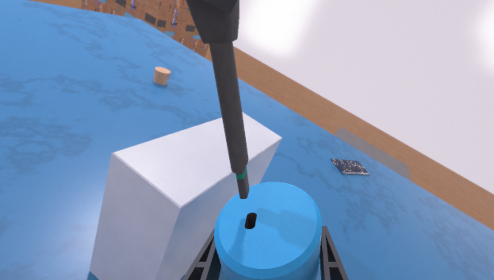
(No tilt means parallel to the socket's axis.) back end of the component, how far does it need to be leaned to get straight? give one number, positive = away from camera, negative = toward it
-7°

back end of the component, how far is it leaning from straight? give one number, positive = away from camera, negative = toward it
+7°

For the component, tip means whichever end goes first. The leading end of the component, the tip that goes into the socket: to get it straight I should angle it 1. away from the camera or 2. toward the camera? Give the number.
1

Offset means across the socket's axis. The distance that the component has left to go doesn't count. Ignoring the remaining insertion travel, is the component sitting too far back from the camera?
Yes.
